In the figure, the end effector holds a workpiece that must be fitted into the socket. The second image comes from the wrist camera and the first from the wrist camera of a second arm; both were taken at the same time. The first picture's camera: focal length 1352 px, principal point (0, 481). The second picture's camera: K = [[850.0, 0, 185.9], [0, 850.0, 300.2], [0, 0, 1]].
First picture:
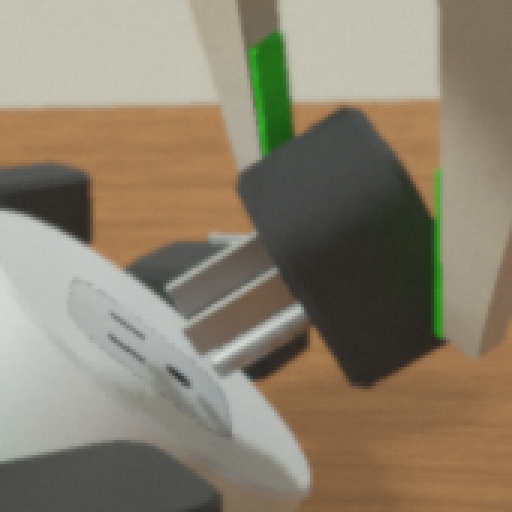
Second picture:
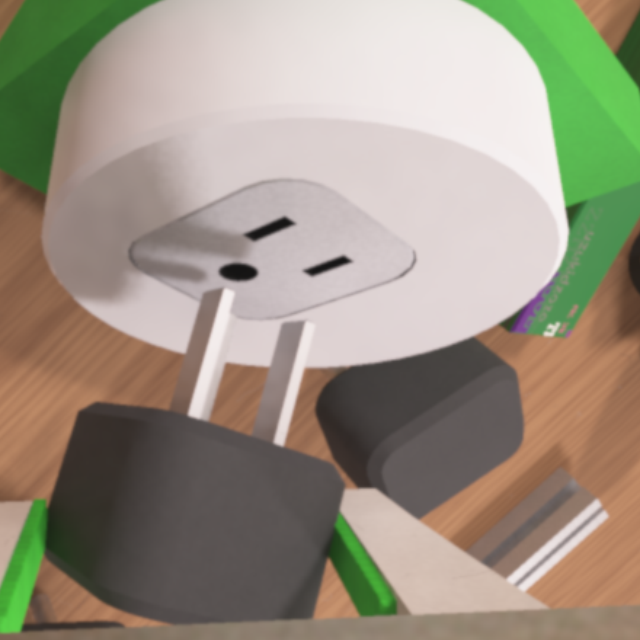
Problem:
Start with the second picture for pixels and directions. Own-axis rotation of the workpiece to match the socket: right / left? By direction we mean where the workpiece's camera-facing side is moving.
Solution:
Right
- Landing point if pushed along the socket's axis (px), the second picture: (243, 268)
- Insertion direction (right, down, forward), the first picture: [-0.60, 0.71, 0.37]

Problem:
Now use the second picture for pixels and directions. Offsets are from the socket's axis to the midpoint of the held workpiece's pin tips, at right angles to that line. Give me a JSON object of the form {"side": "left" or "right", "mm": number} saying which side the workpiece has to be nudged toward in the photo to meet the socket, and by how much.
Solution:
{"side": "right", "mm": 4}
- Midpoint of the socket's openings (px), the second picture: (270, 259)
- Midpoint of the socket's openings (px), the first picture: (151, 355)
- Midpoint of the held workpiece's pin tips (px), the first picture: (197, 344)
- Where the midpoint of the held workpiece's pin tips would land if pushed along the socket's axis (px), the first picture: (172, 372)

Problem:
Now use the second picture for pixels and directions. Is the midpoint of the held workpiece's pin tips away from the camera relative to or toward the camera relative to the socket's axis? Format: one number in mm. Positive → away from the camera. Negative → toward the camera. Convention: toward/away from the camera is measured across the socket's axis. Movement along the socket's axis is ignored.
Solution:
3

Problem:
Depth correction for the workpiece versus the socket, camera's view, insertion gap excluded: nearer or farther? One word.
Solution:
nearer
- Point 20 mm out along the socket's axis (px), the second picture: (267, 395)
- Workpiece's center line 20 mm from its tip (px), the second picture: (202, 448)
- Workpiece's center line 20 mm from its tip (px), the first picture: (305, 278)
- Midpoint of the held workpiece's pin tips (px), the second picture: (241, 308)

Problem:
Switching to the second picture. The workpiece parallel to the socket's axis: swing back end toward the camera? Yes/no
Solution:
Yes

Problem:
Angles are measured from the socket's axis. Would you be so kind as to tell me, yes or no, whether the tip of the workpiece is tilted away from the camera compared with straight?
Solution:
No
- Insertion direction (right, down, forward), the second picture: [0.06, -0.89, 0.45]
